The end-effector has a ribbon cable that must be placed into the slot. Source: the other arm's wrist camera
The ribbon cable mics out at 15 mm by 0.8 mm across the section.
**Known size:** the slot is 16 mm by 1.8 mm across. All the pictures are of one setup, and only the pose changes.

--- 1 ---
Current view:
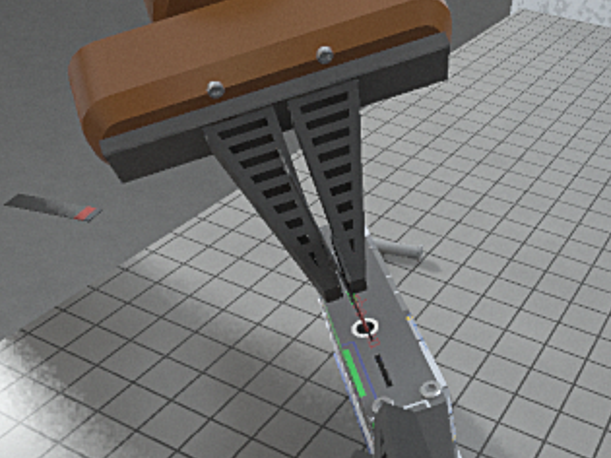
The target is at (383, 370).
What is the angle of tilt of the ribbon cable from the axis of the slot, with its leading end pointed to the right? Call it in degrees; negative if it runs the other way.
+9.8

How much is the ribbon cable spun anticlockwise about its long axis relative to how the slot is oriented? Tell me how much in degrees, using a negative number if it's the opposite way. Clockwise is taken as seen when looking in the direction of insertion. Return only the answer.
0.0

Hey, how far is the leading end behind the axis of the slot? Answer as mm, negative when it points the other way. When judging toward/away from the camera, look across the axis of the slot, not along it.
+5

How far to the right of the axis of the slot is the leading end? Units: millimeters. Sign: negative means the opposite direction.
-2

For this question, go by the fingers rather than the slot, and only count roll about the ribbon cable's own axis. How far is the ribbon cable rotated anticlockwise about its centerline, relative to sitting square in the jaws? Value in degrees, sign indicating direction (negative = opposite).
-0.1

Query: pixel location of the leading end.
(366, 326)

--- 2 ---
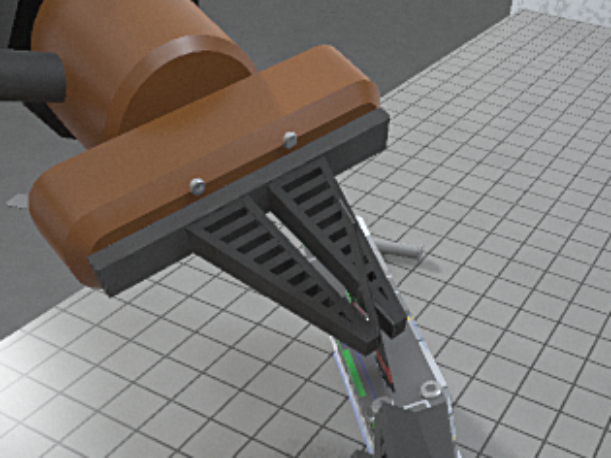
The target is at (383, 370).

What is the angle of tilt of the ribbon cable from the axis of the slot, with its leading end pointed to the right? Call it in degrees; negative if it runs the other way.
0.0

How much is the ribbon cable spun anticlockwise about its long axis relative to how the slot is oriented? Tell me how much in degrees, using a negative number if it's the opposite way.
+1.8

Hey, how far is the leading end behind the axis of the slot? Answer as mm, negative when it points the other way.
-6

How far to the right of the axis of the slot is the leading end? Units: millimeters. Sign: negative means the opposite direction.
+1

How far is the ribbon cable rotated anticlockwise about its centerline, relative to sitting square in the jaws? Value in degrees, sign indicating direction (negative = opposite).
-22.0

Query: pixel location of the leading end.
(387, 378)

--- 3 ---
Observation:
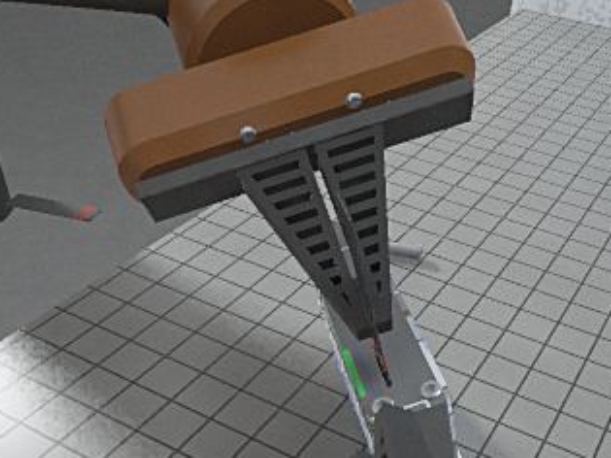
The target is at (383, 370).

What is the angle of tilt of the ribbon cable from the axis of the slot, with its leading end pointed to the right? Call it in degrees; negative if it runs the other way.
0.0

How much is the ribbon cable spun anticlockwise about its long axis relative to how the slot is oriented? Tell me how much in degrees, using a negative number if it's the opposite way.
0.0

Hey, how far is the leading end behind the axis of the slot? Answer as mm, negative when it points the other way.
0

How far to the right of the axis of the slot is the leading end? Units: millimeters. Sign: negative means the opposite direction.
0

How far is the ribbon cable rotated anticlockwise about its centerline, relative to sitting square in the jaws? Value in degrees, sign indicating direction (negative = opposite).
0.0

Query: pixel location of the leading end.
(381, 364)

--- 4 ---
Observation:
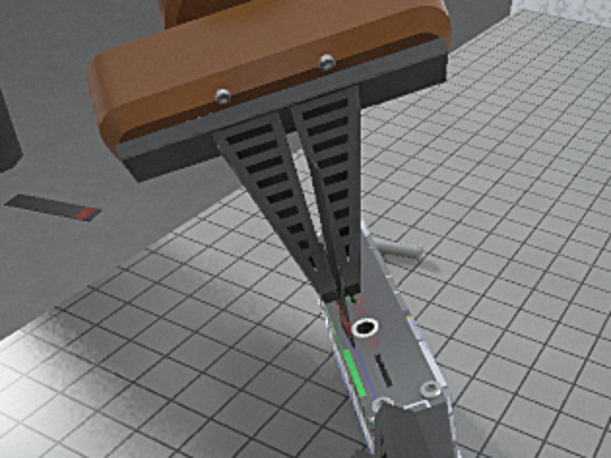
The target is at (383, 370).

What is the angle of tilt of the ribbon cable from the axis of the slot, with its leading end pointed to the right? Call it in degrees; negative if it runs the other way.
-3.7

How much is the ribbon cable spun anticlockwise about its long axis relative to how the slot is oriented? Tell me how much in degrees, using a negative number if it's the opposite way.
+2.7

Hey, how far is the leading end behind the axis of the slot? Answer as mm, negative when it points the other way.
+15

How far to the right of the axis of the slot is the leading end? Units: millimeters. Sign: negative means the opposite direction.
-8

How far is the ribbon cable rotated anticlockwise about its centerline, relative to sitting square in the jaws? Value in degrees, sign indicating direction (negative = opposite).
+6.5

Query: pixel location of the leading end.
(348, 336)
